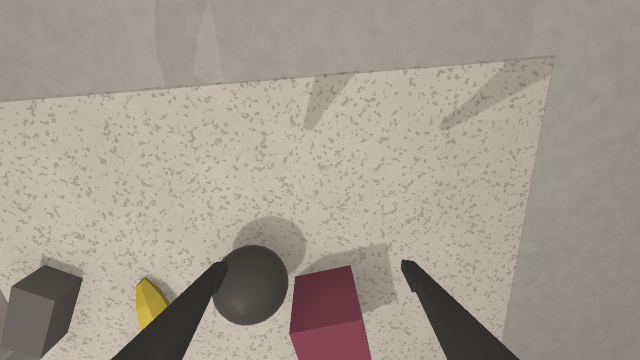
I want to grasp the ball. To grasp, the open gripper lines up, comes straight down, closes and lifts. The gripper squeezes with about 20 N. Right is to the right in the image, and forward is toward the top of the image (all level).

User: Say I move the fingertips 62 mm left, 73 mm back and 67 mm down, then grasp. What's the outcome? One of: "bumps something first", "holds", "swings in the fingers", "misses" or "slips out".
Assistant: holds

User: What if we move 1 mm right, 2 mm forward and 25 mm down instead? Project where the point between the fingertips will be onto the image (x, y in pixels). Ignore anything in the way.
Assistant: (316, 235)

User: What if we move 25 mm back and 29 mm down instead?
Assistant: (315, 270)

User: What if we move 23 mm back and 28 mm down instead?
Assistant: (315, 267)

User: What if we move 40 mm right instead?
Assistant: (391, 263)
